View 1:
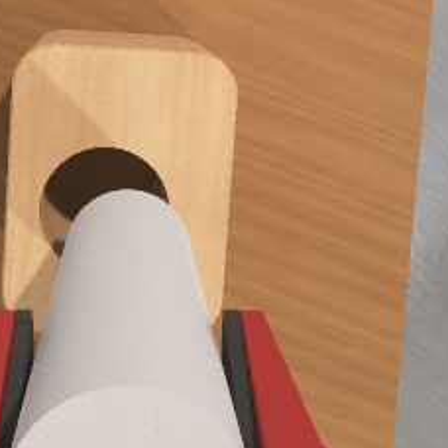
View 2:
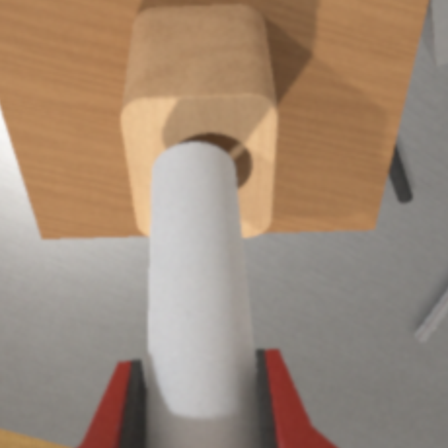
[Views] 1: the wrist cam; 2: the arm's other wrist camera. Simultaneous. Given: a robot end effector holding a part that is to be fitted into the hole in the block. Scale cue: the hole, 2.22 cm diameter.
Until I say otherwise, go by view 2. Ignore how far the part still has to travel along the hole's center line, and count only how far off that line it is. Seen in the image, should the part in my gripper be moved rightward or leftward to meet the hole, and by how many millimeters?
Rightward, 4.2 mm
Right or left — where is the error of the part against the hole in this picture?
Left
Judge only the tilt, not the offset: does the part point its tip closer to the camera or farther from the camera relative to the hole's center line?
Closer
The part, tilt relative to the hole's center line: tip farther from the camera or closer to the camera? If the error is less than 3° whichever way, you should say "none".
none
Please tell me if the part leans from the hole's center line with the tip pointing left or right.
Left
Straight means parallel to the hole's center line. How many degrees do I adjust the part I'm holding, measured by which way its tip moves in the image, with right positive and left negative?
2°
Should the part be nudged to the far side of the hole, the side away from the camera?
Yes
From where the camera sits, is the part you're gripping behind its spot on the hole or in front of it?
In front
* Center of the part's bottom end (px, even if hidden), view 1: [127, 250]
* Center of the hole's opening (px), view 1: [104, 211]
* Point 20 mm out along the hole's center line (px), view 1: [105, 241]
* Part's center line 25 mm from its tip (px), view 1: [127, 290]
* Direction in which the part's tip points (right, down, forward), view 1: [0.00, -0.07, 1.00]
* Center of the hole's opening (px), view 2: [210, 166]
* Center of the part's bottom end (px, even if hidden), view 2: [193, 171]
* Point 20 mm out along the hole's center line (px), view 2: [211, 223]
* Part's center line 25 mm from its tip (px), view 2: [196, 250]
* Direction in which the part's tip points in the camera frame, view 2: [-0.04, -0.74, 0.67]
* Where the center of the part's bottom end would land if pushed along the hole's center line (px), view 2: [193, 153]
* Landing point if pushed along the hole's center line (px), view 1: [126, 239]
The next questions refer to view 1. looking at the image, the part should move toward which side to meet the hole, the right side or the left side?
the left side
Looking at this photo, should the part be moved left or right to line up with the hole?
It should be moved left.
